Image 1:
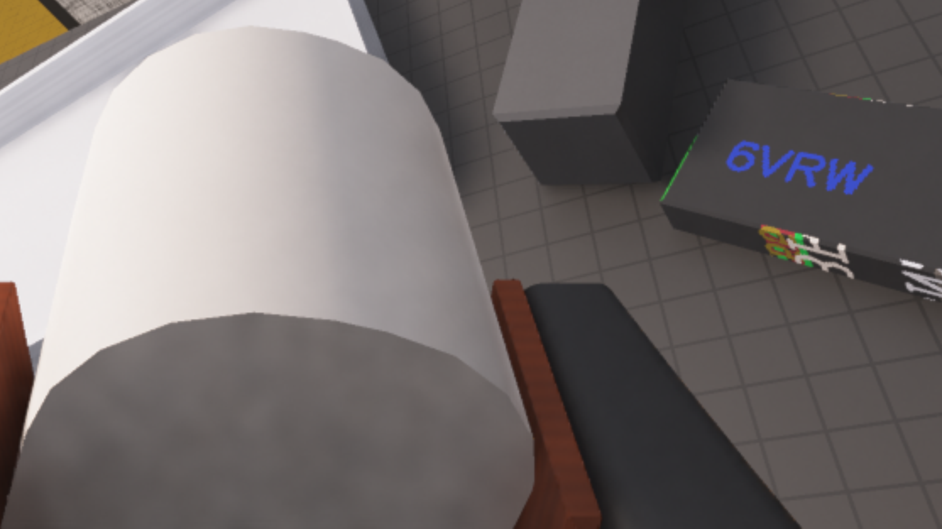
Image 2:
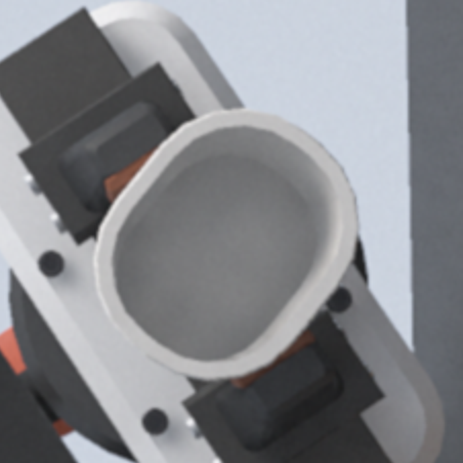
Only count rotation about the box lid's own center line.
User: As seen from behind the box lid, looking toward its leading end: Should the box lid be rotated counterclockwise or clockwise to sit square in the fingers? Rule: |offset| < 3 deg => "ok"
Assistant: Counterclockwise
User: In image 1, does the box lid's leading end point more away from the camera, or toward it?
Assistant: Away
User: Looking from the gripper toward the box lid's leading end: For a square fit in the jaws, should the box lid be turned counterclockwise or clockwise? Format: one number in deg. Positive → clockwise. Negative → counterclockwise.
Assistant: -17
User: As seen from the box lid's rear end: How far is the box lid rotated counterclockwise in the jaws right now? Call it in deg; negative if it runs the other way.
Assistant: -17
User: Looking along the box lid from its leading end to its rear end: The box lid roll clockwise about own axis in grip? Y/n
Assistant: No
